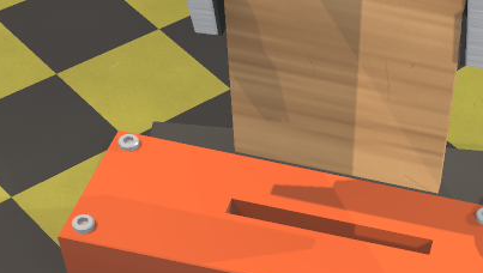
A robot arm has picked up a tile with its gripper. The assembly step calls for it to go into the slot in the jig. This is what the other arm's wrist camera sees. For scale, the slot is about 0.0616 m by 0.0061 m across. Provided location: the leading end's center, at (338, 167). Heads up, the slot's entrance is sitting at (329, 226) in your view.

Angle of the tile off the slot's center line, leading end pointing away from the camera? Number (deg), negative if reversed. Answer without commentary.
0

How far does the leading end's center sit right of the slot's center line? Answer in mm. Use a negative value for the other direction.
2

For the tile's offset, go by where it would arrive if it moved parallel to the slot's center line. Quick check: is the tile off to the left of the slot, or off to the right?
It's off to the right.

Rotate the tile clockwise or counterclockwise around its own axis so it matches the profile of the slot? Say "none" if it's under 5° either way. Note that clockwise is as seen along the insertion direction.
none

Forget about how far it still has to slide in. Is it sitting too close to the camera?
No

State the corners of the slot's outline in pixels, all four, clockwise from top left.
(231, 198), (433, 240), (429, 254), (225, 212)

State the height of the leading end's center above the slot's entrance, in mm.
17 mm

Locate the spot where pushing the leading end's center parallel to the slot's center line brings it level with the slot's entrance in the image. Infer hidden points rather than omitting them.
(336, 207)
